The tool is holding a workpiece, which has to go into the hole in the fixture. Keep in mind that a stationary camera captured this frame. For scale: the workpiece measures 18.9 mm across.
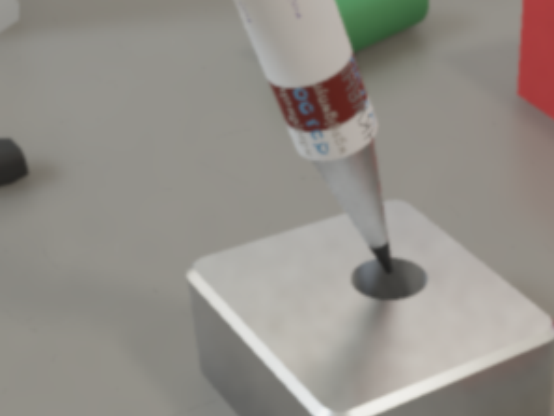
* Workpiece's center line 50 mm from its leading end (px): [325, 105]
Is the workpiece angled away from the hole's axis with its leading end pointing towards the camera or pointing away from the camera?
Away
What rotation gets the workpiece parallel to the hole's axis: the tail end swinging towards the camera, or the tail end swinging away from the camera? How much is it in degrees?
Away, 7.5 degrees
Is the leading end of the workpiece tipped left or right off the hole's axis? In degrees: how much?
Right, 15.5 degrees
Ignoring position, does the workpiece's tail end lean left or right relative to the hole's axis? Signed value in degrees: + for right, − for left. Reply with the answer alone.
-15.5
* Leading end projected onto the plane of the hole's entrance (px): [389, 276]
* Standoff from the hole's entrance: 1.5 mm
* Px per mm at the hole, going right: 4.0
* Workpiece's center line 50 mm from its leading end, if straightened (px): [386, 85]
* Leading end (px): [389, 271]
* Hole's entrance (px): [389, 278]
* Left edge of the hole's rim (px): [350, 278]
